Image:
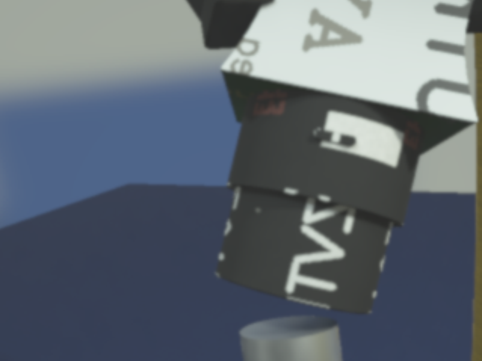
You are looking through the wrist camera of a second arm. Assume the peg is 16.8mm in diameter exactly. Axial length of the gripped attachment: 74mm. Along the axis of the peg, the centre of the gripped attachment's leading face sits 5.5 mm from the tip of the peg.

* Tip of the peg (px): x=287, y=326
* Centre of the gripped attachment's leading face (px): x=291, y=292
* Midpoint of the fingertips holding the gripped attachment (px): x=373, y=20
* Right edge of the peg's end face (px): x=337, y=321
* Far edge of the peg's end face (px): x=287, y=317
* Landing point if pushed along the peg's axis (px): x=295, y=322
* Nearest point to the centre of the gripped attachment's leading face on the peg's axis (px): x=284, y=295

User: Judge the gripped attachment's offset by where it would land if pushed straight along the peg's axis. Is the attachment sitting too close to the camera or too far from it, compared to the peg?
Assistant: Too far

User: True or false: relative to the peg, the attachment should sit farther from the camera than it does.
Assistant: False

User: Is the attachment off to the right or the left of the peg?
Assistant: It's off to the right.

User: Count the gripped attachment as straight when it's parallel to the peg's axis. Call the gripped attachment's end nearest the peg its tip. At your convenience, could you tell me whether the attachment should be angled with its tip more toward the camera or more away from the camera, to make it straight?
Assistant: Away

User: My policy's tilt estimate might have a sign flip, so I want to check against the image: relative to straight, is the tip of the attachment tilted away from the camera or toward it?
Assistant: The tip is tilted toward the camera.

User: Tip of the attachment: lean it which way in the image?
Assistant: Right

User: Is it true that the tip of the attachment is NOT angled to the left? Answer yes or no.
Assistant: no
